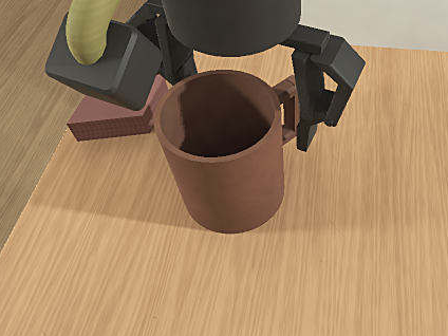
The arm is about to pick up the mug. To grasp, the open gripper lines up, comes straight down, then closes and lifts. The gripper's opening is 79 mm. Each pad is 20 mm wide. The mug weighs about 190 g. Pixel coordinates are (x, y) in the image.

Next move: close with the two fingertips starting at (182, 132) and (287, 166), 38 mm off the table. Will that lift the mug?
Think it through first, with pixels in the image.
Way in: clear.
The fingers overlap it by 43 mm from their tips.
Width at the pads: 73 mm
Once gripped, the pads press on it head-on.
Weight: about 190 g
Center of mass: (235, 156), 3 mm horizontally from the middle of where it's gripped
The pads can hold that.
Answer: Yes.
